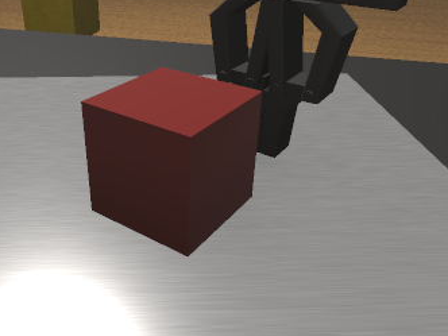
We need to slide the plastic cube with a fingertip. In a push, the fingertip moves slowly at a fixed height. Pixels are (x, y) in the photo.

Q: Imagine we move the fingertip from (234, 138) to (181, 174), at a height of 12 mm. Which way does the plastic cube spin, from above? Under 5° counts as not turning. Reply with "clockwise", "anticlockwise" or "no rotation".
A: no rotation
